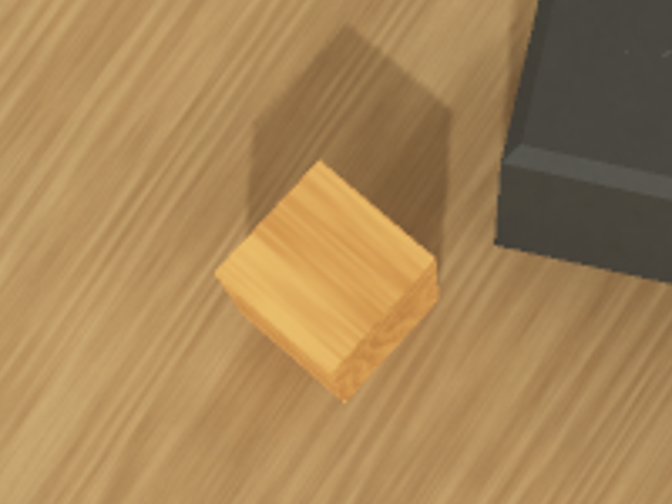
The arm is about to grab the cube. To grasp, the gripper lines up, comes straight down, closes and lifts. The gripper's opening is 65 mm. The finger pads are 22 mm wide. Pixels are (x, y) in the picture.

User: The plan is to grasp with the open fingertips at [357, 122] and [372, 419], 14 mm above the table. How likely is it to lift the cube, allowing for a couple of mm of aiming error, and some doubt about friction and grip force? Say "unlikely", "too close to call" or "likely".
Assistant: likely
